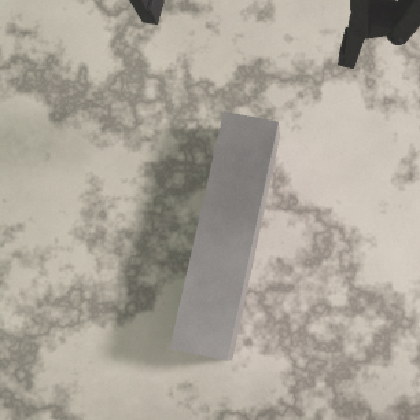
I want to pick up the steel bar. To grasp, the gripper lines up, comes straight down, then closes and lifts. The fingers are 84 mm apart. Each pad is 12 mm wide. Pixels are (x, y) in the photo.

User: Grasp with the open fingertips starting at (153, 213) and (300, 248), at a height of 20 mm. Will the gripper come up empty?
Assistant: No
